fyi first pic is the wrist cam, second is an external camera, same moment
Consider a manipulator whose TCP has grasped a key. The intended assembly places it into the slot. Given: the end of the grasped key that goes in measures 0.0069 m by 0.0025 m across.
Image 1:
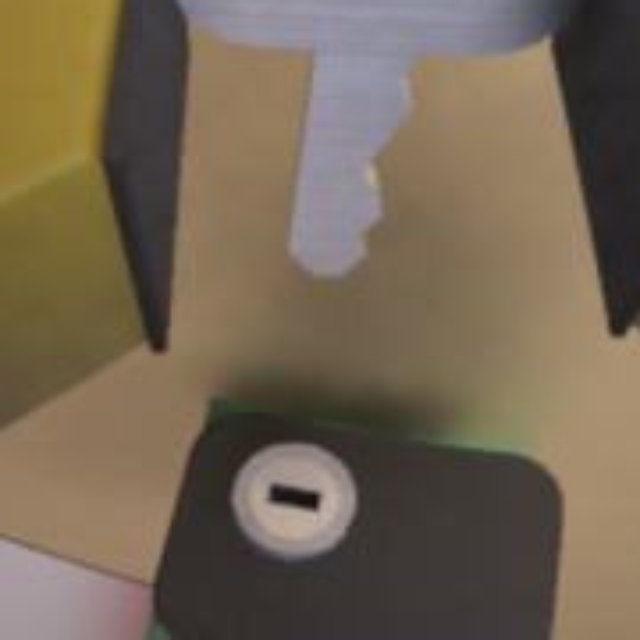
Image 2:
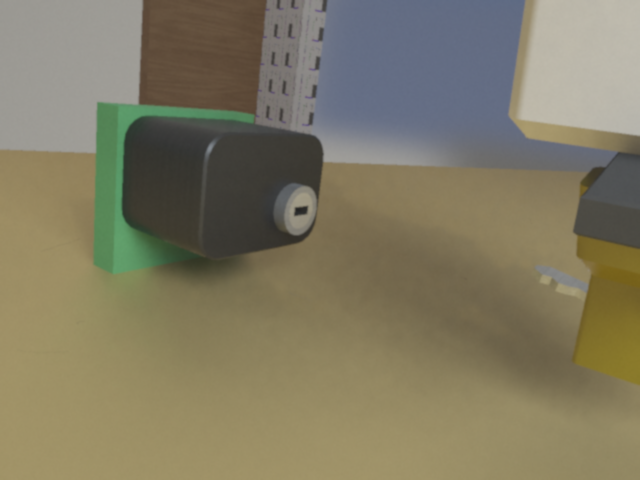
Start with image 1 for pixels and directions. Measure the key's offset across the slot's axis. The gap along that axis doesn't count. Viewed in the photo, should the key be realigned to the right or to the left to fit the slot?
Right
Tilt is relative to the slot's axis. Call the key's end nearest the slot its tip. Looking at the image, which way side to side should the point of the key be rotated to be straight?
Right
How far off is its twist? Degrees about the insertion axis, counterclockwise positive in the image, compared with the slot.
+11
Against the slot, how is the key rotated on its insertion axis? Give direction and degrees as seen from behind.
Anticlockwise 11°
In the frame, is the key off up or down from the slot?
down
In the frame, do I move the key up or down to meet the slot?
up
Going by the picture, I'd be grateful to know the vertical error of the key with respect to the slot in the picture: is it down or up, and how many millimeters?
Down, 1.1 mm
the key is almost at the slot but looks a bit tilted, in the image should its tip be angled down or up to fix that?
its tip should be angled up.
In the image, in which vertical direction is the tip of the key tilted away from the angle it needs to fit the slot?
Down
